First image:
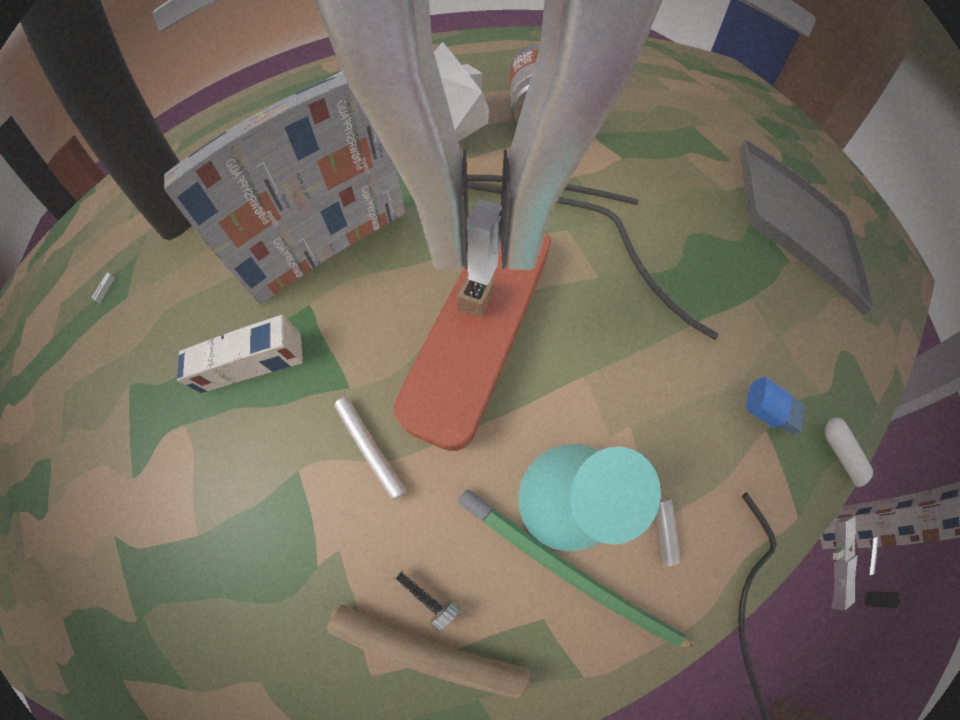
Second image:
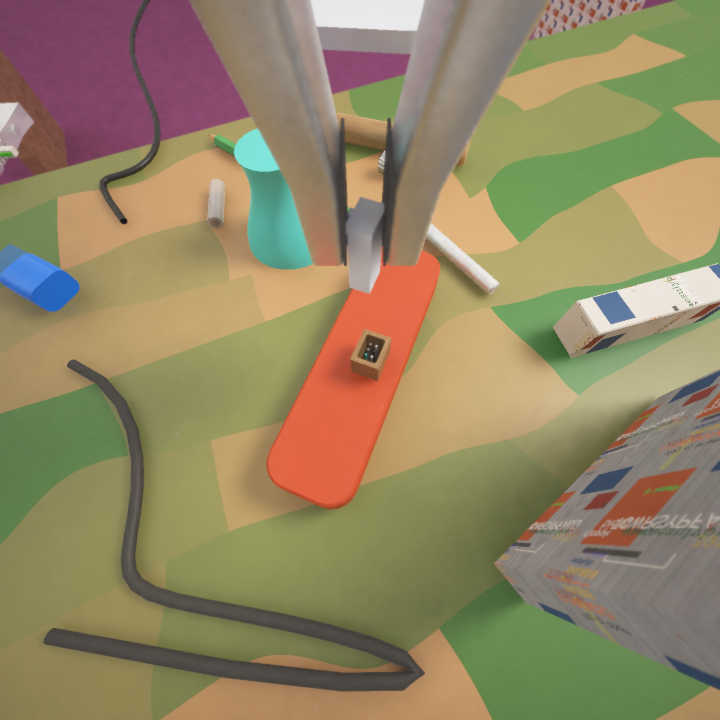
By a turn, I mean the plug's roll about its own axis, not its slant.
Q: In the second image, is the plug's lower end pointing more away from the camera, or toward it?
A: away
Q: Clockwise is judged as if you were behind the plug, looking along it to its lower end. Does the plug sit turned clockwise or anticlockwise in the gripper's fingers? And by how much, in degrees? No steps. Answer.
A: clockwise, 22°
